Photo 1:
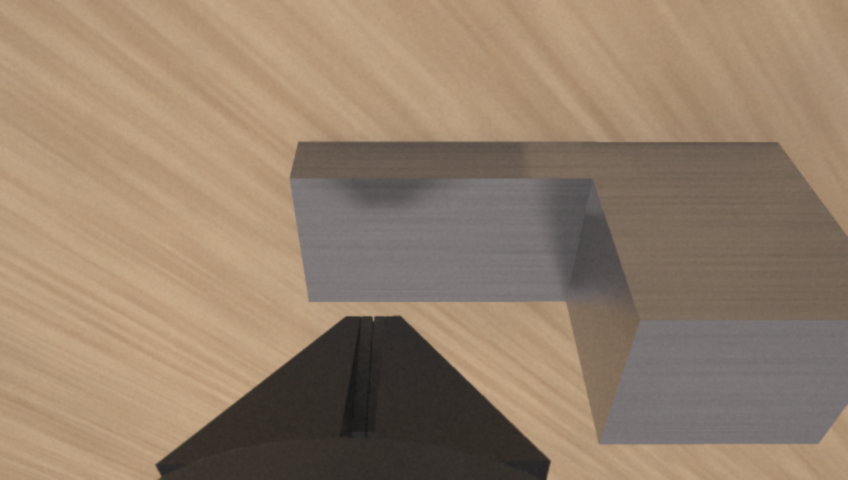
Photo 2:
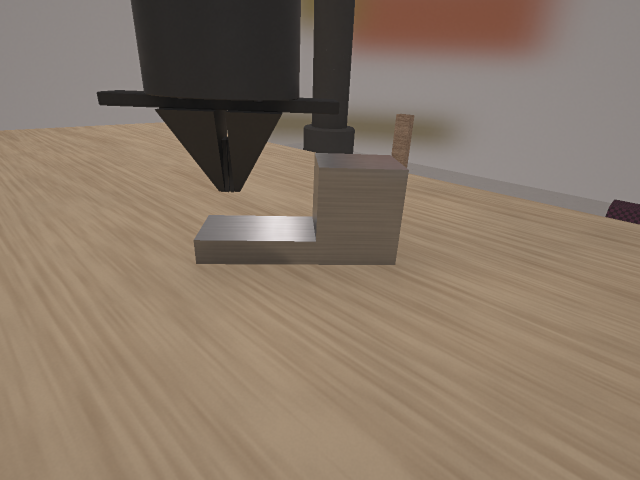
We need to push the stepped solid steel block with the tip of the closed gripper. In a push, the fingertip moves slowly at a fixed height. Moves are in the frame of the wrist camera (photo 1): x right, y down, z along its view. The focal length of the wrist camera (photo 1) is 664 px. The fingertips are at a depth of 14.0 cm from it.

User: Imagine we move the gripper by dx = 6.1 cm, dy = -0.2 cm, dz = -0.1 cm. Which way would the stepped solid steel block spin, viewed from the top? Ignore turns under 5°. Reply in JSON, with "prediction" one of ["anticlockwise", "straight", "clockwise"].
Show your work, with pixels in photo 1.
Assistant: The push goes from [374, 328] to [667, 321].
In photo 1, it goes mostly right.
The center of mass is at [619, 267]. Projected to the push's height, it's at [636, 319].
The push's line passes through the center of mass.
Pushing right, through the center of mass, slides it with almost no turn.
Answer: {"prediction": "straight"}
